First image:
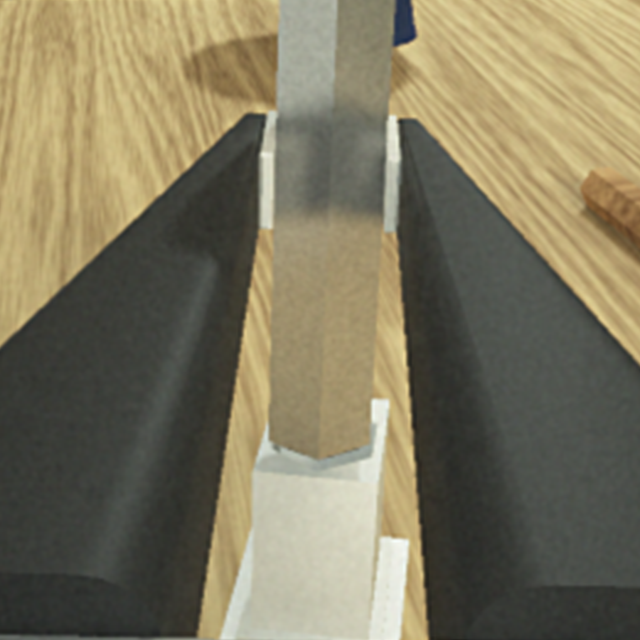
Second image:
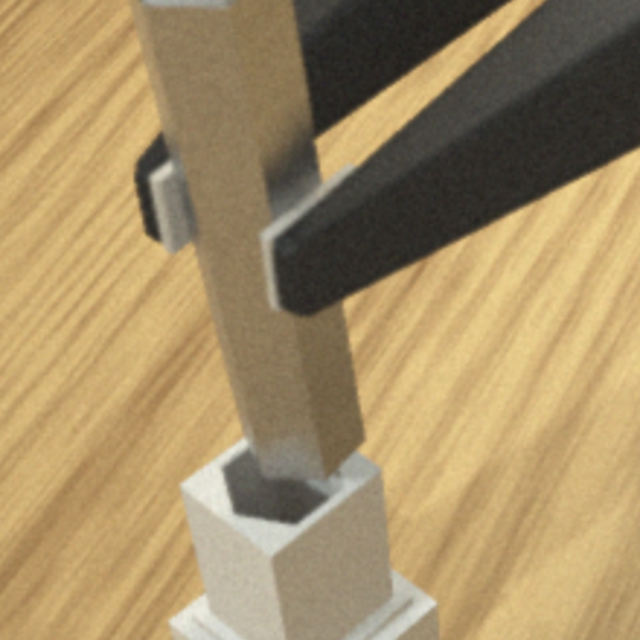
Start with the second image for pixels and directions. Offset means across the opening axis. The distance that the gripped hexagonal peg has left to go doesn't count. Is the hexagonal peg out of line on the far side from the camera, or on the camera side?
On the far side from the camera, 2.5 mm.
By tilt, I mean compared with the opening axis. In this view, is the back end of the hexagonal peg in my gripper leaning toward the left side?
Yes
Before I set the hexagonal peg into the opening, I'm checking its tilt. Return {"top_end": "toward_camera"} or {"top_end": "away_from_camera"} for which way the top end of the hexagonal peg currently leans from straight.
{"top_end": "toward_camera"}
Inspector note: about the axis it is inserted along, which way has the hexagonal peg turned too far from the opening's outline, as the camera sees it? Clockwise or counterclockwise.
counterclockwise
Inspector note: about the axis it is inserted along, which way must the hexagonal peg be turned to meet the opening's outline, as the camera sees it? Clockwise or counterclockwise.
clockwise
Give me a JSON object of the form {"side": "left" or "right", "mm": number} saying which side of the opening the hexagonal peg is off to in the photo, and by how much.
{"side": "right", "mm": 3.8}
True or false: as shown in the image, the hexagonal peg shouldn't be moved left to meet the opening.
False
